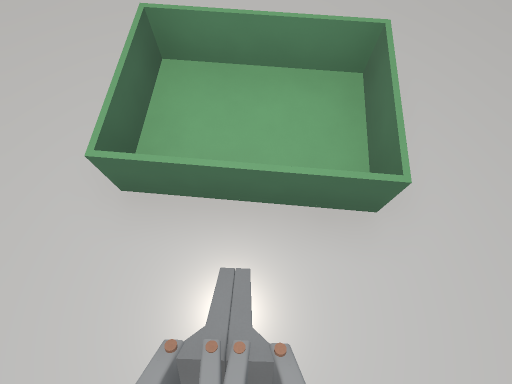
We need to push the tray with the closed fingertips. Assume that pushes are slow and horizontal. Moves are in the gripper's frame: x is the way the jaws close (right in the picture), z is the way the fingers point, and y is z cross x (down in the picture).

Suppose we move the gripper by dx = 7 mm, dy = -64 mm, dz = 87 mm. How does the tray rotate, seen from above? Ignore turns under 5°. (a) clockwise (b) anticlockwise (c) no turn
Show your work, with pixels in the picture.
The push goes from (235, 280) to (254, 110).
In the picture, it goes mostly up.
The center of mass is at (255, 112). Projected to the push's height, it's at (255, 97).
The push's line passes through the center of mass.
Pushing up, through the center of mass, slides it with almost no turn.
Answer: c
